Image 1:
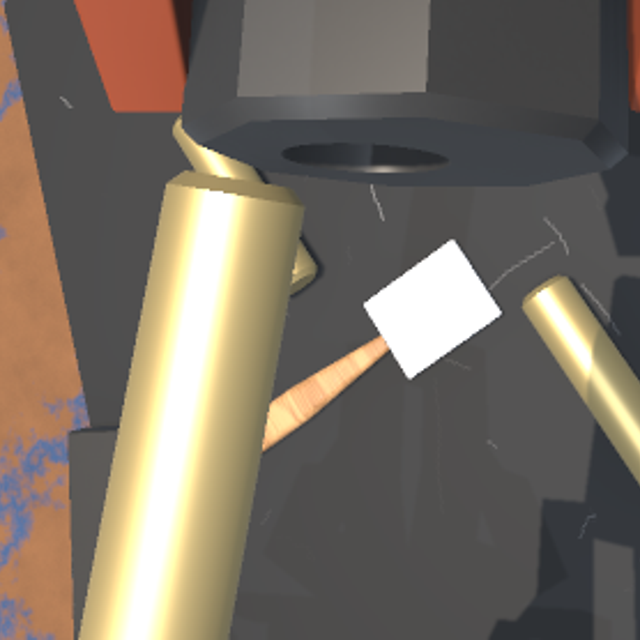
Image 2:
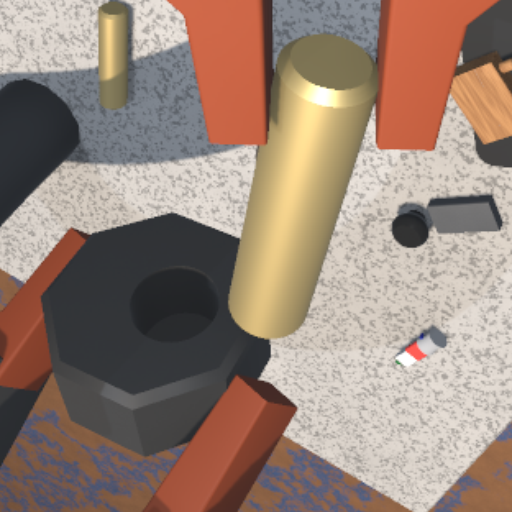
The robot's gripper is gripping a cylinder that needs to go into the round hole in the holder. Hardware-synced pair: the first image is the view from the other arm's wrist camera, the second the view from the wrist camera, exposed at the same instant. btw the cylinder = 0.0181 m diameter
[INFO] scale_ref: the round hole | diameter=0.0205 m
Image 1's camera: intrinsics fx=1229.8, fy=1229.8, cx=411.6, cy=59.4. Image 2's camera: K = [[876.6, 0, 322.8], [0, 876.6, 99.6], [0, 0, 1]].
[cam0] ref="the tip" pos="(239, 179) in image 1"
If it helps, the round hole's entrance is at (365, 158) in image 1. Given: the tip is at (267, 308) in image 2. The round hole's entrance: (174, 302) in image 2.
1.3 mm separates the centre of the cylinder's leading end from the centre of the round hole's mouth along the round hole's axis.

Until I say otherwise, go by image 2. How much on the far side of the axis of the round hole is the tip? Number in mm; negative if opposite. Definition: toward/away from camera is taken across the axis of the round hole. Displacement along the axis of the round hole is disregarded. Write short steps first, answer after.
Image 2: tip at (267, 308), round hole at (174, 302)
Image 1: tip at (239, 179), round hole at (365, 158)
Let g be the gap along the axis, d the offset away from image 2's camera, and s the offset to the right in image 2
s ≈ 20.7 mm
In image 2 it looks -5.3 mm out along the axis: 0.56 g + 0.82 d - 0.07 s = -5.3
In image 1 it looks 3.6 mm out along the axis: 0.99 g + 0.09 d + 0.13 s = 3.6
Solving: g = 1.4 mm, d = -5.7 mm
So: -5.7

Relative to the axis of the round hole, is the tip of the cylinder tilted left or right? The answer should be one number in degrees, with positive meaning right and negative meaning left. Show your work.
Tip at (267, 308)
50 mm back along its center line: (305, 161)
If it were straight, that would be at (261, 158)
The difference has a component of 43.0 px right
At about 5.31 px/mm, that's 43.0 / 5.31 = 8.1 mm
Its back end leans asin(8.1 / 50) = 9° that way, so its tip points left
So: -9

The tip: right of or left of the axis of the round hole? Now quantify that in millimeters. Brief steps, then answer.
Tip at (267, 308), round hole at (174, 302)
Gap along the axis ≈ 1.3 mm
Pushed straight in, it lands at (267, 311)
Its miss has a component of 91.3 px right
Scale that way ≈ 4.42 px/mm
Offset = 91.3 / 4.42 = 20.7 mm
So: 20.7 mm right

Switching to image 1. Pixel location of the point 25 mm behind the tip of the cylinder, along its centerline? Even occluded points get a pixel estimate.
(203, 374)

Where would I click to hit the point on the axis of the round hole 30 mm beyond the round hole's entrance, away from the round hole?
(351, 419)

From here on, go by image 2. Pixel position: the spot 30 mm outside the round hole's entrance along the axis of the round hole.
(161, 220)

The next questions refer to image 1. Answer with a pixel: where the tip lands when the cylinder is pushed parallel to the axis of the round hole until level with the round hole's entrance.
(239, 169)
